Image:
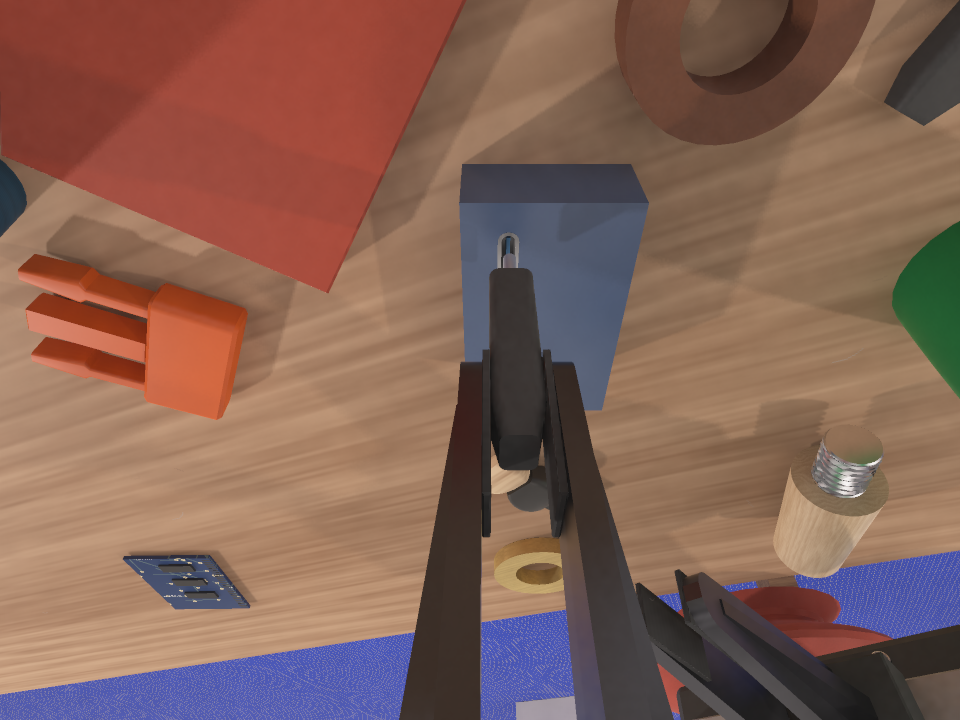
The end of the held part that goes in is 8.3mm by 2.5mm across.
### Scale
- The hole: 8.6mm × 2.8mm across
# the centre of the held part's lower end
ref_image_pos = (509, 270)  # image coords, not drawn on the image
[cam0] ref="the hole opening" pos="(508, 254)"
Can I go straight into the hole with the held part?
Yes. It's lined up and straight, so push it straight in.

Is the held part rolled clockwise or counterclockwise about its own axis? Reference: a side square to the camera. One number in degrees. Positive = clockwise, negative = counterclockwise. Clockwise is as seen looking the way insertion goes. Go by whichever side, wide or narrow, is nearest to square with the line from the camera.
4

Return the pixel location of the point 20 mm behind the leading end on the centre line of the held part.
(512, 337)

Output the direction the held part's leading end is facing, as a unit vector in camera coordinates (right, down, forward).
[0.00, -0.69, 0.72]

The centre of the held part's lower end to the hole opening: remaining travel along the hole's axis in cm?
0.59 cm

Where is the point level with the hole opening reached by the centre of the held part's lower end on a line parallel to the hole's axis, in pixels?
(508, 254)

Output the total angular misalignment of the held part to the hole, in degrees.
0
